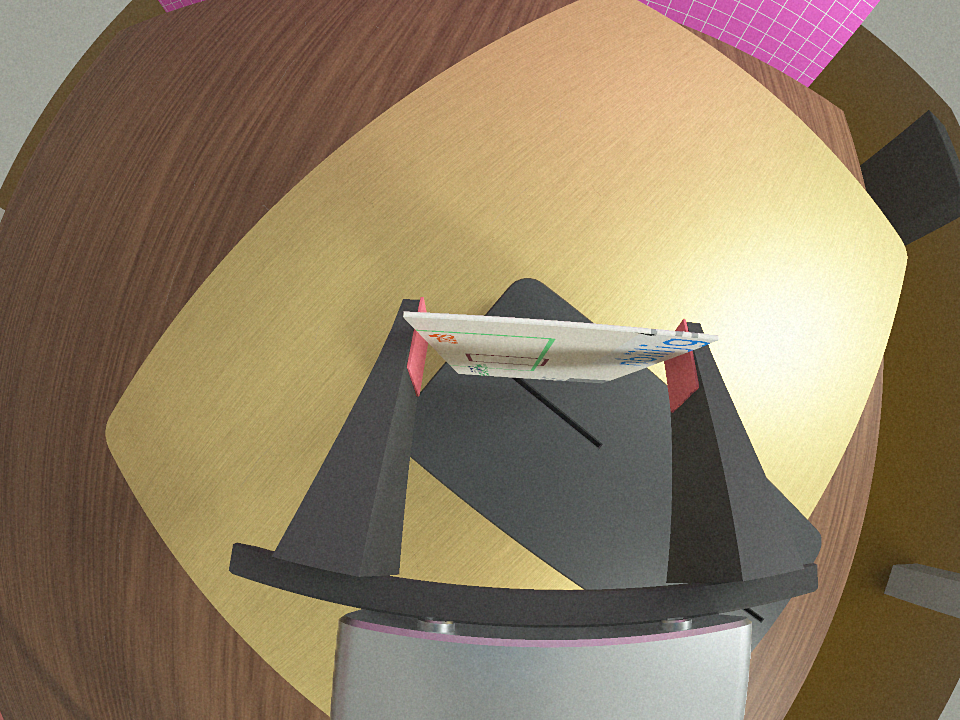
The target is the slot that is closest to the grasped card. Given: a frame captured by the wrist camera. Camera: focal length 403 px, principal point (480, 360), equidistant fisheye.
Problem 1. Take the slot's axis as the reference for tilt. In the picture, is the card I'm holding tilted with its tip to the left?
No
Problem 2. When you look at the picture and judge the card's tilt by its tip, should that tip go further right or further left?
The tip should go further left.
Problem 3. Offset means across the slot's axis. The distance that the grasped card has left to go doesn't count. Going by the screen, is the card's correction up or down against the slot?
The correction is down on the screen.
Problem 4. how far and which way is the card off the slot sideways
7.5 mm left
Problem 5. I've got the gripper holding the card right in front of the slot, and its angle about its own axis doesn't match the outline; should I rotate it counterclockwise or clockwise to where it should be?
Rotate it 35° clockwise.
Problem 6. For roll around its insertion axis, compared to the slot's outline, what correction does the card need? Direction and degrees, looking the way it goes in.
Clockwise 35°
